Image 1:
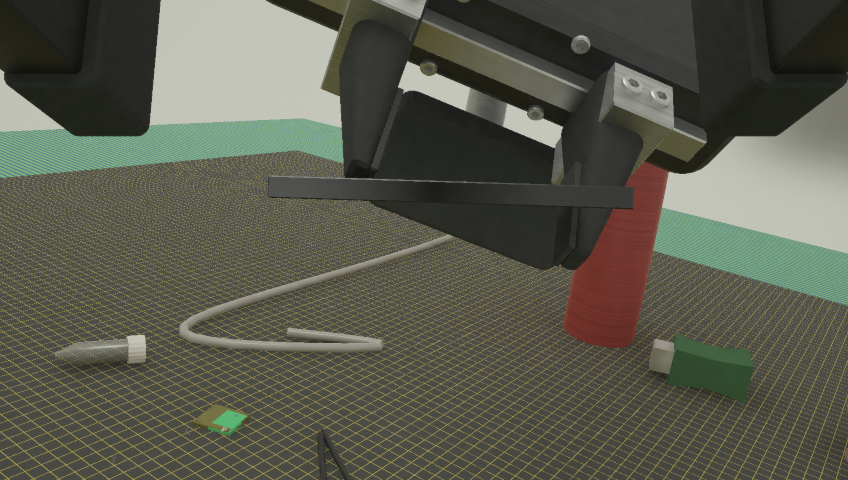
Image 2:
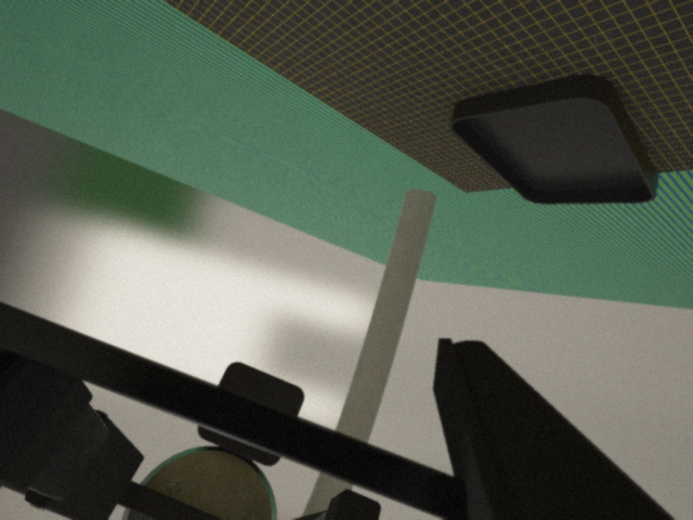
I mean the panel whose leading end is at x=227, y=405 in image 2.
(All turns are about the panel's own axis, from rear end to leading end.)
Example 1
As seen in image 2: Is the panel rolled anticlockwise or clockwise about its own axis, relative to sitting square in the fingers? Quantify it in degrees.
20° clockwise
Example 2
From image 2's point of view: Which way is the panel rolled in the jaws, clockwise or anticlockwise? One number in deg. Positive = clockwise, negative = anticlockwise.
20
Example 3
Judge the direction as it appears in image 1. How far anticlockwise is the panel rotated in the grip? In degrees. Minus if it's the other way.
20
